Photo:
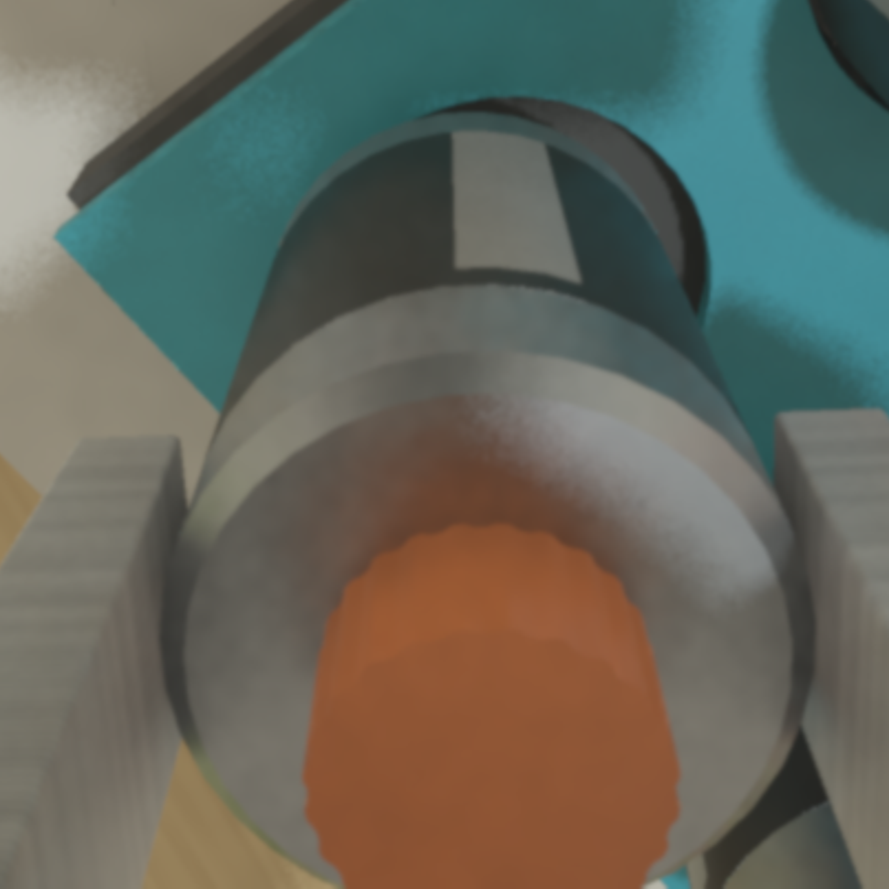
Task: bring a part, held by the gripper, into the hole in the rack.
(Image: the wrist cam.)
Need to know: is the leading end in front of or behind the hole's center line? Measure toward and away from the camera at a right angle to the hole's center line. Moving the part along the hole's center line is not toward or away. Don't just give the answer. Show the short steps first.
Leading end at (468, 300), hole at (509, 287)
Gap along the axis ≈ 6.5 mm
Pushed straight in, it lands at (466, 275)
Its miss has a component of 15.0 px toward the viewer
Scale that way ≈ 7.87 px/mm
Offset = 15.0 / 7.87 = 1.9 mm
Answer: In front
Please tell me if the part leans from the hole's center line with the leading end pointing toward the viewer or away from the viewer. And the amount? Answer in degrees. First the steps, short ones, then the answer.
If it were straight, the part would be seen about 26° from end-on
It's seen about 20° from end-on
Its tail end leans 26 - 20 = 6° toward the viewer, so its leading end points away from the viewer
Answer: Away, 6 degrees
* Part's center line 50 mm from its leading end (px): (478, 519)
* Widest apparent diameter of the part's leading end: 357 px
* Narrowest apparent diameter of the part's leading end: 333 px
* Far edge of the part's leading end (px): (481, 461)
